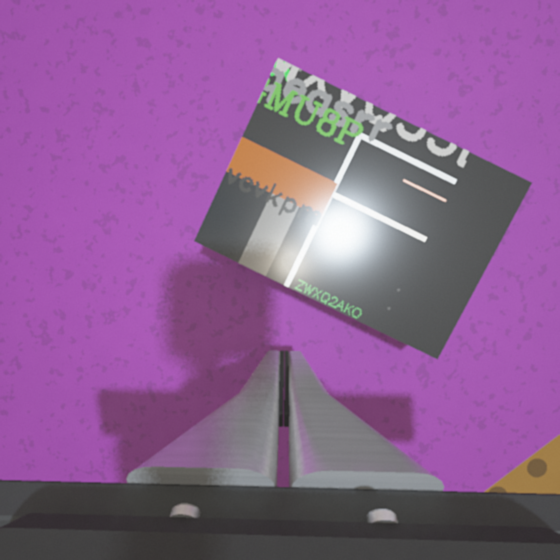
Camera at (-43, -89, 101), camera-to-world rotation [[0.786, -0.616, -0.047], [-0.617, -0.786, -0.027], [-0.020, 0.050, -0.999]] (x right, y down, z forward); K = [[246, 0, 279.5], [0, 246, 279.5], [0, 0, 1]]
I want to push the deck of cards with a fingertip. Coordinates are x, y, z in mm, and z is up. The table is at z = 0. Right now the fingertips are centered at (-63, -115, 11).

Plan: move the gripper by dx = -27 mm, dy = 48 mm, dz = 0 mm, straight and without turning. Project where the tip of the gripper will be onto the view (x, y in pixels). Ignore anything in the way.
(147, 299)

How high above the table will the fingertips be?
11 mm

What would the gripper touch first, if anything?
Nothing
